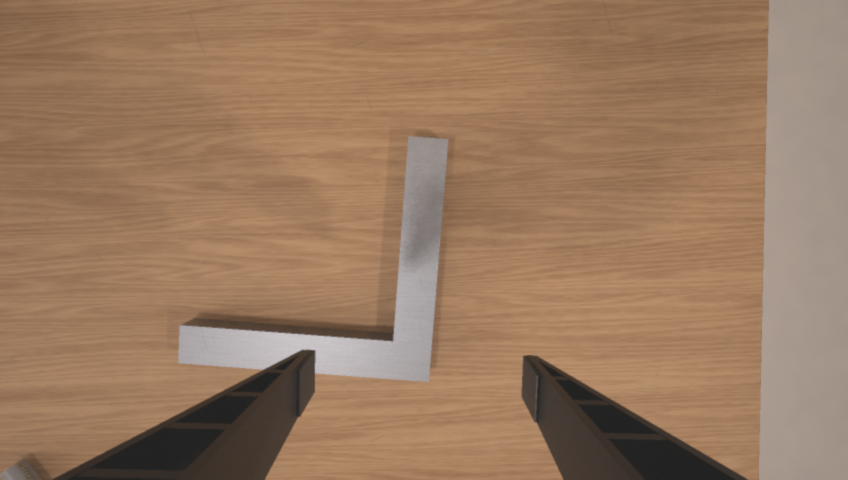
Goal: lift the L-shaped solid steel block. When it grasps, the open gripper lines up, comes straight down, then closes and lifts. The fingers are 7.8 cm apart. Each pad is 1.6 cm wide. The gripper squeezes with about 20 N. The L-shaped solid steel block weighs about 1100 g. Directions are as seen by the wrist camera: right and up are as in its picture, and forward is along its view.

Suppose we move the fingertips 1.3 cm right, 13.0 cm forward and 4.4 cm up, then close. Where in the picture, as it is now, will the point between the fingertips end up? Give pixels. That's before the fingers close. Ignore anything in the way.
[439, 250]

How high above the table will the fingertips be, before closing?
0.8 cm

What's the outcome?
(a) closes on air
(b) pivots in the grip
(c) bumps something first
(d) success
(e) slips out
b

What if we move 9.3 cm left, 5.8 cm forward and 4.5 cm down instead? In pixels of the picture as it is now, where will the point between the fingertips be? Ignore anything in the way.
[236, 427]

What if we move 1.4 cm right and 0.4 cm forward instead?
[455, 370]
